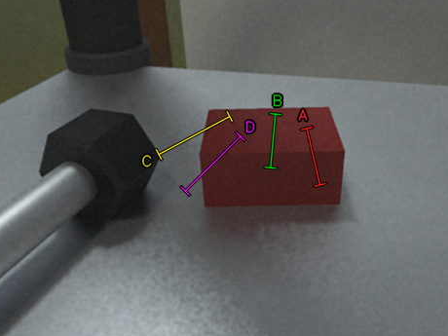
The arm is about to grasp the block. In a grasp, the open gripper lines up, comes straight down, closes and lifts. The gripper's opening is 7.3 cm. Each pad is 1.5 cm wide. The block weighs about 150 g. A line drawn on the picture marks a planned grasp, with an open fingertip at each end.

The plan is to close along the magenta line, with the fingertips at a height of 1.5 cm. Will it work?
No.
